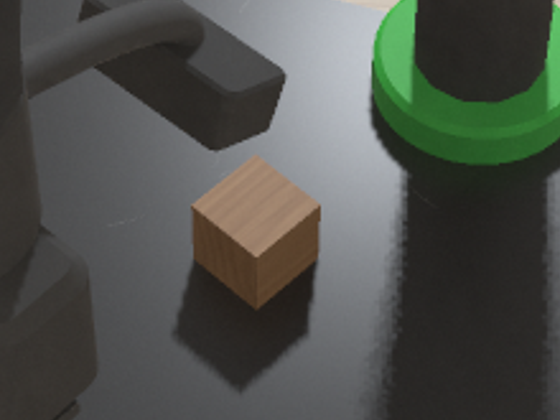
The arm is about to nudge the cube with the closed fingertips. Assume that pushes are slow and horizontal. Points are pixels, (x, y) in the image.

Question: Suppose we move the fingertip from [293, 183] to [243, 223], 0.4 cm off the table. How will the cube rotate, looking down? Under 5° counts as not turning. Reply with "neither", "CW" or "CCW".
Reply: CCW
